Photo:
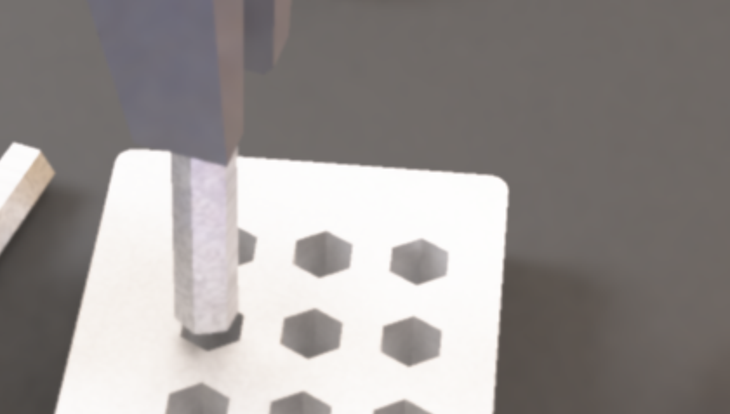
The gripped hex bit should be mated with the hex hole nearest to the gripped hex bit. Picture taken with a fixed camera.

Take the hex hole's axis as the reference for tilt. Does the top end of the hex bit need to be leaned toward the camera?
Yes

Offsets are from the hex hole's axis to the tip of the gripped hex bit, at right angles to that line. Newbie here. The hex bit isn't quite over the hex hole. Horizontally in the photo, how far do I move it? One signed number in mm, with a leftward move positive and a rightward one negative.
-0.7 mm

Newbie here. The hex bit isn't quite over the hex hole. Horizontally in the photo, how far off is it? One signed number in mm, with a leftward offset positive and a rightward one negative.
+0.7 mm

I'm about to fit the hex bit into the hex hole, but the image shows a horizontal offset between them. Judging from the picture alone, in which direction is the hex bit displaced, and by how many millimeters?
Left, 0.7 mm.

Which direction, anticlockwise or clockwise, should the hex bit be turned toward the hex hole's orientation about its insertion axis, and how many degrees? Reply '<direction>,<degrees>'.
anticlockwise,13
